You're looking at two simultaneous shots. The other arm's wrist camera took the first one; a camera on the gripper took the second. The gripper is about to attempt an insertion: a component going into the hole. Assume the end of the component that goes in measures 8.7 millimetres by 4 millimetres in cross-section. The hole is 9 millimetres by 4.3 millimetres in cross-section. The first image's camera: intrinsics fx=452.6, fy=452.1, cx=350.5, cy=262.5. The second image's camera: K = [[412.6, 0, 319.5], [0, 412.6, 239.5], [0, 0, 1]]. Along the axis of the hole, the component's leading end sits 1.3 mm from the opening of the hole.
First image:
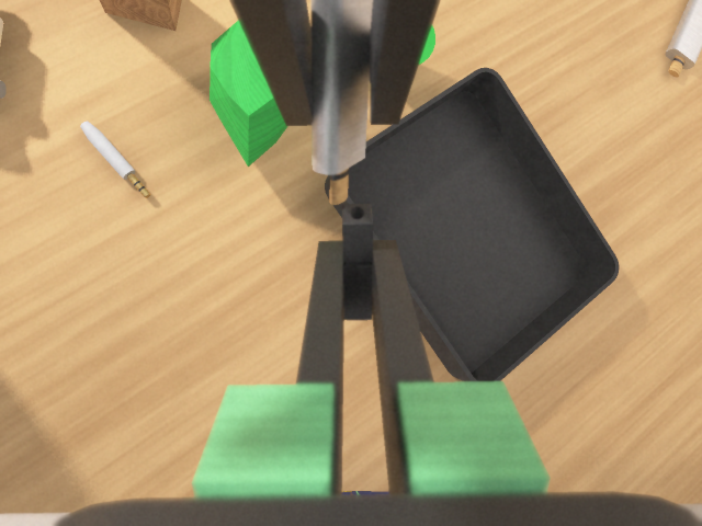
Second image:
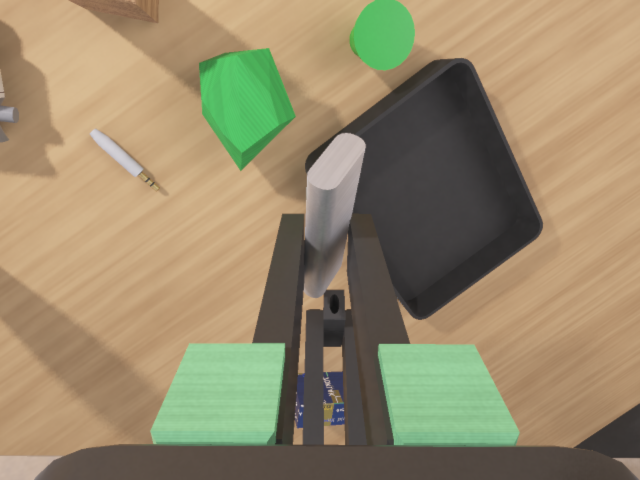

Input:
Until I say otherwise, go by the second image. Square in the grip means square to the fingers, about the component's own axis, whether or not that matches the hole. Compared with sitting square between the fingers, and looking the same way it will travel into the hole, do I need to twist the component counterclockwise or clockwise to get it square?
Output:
counterclockwise
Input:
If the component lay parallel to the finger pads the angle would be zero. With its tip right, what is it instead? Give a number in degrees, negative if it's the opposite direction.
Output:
-3
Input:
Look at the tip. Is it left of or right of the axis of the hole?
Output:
Left
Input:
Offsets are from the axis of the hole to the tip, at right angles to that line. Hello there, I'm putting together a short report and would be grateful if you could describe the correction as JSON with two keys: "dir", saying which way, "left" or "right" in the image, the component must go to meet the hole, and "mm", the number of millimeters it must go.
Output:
{"dir": "right", "mm": 6.0}
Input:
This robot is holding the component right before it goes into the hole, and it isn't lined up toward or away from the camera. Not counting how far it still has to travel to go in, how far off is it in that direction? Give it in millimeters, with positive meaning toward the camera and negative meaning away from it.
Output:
-6.4 mm
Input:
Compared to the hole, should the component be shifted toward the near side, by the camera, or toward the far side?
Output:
Toward the near side, 6.4 mm.
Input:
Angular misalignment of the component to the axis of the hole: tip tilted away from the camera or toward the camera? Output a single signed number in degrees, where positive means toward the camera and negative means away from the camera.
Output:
-1
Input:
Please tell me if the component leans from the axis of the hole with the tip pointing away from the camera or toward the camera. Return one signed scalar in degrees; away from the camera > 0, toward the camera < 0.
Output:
1
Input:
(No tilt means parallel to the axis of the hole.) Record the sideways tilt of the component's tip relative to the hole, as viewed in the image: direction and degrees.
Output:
Left, 3°
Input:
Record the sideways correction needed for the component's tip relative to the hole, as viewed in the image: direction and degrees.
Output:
Right, 3°
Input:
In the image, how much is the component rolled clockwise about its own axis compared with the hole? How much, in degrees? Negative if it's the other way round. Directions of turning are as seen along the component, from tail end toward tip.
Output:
30
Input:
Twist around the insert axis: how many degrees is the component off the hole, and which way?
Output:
30°, clockwise
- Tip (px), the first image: (338, 200)
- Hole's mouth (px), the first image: (357, 212)
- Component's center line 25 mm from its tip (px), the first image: (340, 119)
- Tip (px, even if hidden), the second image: (321, 288)
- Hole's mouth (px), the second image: (334, 303)
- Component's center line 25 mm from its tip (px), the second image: (324, 260)
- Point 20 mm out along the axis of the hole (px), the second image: (336, 282)
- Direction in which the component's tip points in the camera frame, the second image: [-0.05, 0.52, 0.85]
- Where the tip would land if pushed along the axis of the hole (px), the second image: (321, 289)
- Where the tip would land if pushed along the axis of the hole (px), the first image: (338, 203)
